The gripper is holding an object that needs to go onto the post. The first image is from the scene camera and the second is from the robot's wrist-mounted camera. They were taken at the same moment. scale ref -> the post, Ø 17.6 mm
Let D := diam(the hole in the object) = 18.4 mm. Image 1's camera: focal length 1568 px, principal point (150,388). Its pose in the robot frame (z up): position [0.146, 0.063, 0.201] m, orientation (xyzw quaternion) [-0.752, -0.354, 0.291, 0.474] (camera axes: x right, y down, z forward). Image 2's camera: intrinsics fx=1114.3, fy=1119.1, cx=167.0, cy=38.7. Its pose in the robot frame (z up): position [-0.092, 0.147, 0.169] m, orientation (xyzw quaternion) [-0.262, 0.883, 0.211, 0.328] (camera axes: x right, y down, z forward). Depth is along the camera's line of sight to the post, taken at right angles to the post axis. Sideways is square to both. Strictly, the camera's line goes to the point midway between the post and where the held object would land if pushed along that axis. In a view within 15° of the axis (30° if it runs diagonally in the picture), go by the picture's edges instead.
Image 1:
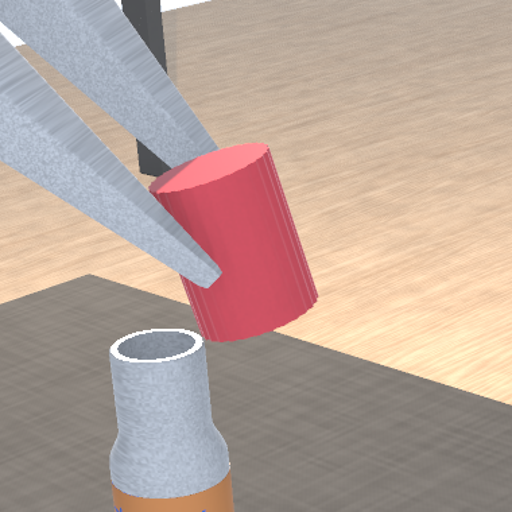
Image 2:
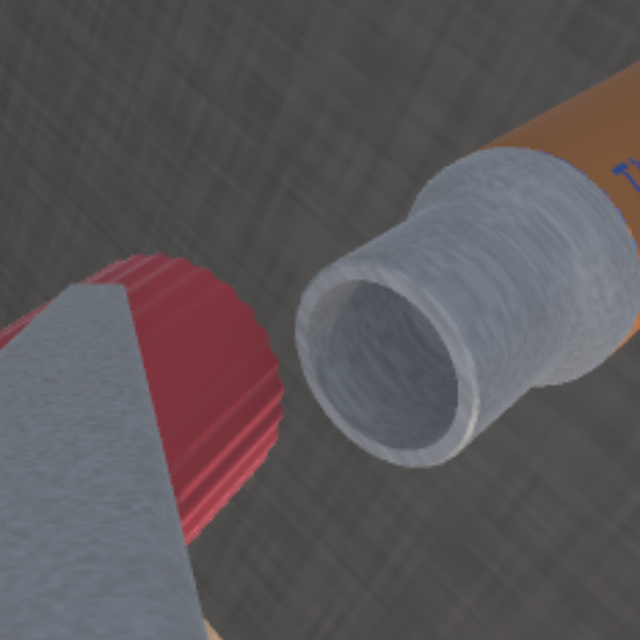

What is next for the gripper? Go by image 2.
Tilt the object's tail end 6.0° up in the image and 12.5° away from the camera, pivoting on its leading end. Move the object 8.8 mm down in the image and 17.1 mm toward the camera. Then push it straight on.
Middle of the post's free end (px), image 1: (156,345)
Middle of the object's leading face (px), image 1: (259,314)
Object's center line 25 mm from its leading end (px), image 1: (214,185)
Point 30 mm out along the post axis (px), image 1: (139,185)
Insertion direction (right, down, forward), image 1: [0.10, 0.92, 0.38]
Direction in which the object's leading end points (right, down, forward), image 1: [0.34, 0.88, 0.33]
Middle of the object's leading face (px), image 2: (172,371)
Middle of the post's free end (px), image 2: (378,365)
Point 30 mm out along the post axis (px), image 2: (111,559)
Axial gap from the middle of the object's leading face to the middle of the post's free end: 5.1 mm
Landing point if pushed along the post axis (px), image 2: (210,348)
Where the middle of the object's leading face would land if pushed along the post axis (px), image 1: (261,340)
